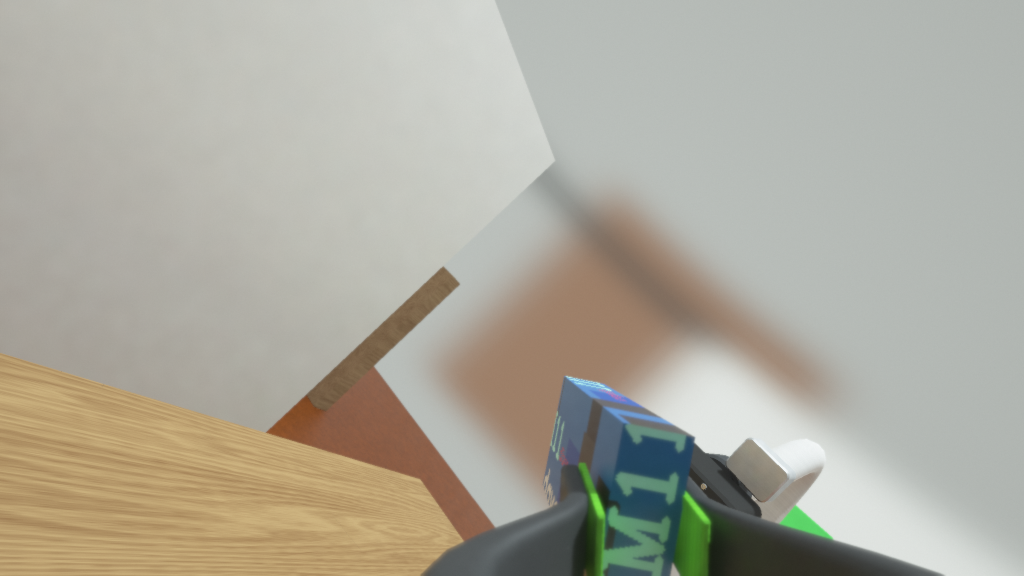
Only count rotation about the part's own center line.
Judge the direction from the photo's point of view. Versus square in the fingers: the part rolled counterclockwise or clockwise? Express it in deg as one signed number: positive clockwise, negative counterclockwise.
+9

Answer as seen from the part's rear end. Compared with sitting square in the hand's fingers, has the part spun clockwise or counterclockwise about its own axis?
Clockwise

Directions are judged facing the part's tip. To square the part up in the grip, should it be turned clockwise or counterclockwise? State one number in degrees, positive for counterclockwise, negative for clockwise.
-9
